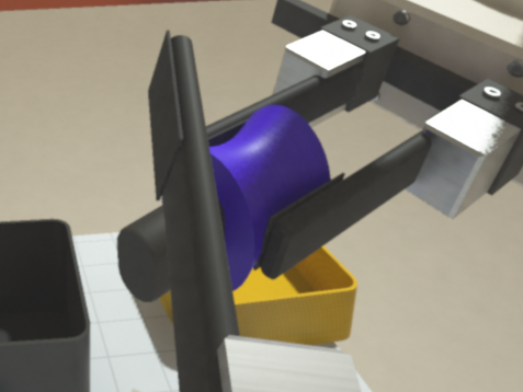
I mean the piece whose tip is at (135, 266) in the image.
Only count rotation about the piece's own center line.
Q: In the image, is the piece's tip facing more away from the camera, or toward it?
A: toward

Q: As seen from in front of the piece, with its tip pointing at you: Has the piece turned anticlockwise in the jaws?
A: yes
